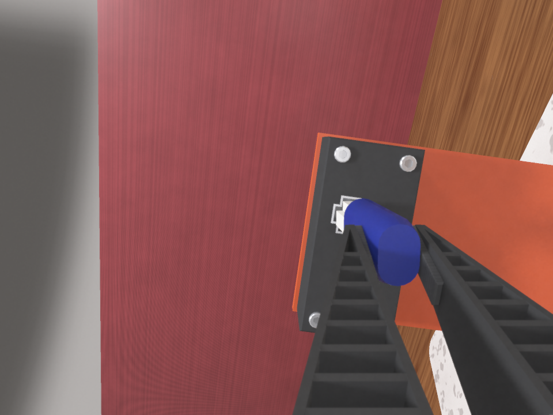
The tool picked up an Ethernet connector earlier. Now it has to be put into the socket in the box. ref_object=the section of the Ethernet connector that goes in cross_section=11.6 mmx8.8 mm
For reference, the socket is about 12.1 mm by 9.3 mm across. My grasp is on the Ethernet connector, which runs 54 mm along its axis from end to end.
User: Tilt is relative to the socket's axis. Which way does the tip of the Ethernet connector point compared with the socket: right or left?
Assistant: Left
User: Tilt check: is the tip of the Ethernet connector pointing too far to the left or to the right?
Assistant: left
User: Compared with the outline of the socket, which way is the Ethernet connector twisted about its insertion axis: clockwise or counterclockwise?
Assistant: It's twisted counterclockwise.
